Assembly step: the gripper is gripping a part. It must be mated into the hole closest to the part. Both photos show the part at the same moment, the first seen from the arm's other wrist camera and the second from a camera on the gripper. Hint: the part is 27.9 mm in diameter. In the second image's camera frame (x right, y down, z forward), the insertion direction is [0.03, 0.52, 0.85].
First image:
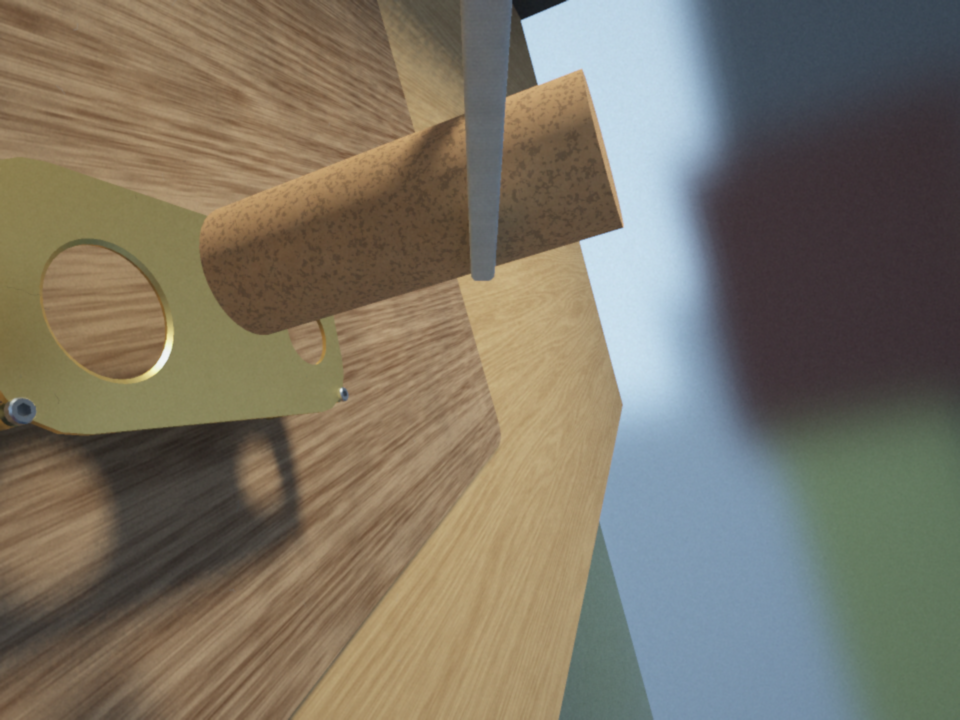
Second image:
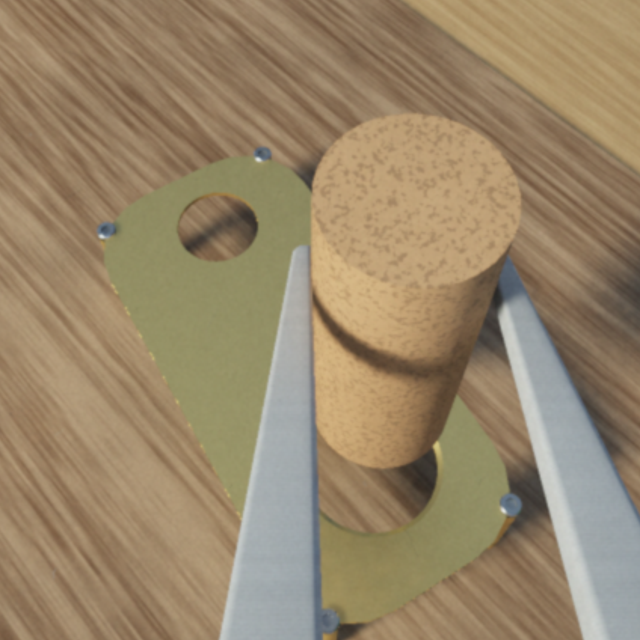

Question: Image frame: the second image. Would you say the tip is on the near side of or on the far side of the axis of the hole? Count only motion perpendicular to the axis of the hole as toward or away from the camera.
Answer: far side
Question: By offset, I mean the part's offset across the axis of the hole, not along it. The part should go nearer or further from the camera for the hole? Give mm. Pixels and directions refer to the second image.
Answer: Nearer, 1.9 mm.
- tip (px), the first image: [249, 271]
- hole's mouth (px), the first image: [113, 311]
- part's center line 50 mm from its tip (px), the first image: [464, 198]
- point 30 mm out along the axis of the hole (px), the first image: [218, 274]
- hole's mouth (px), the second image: [370, 463]
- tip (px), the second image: [379, 400]
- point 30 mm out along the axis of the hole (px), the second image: [378, 420]
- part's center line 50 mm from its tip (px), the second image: [399, 287]
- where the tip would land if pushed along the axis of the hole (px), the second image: [370, 455]
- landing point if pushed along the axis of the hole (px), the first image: [120, 315]
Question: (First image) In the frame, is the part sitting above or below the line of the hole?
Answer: Below
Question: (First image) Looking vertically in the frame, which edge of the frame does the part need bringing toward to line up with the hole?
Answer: The top edge
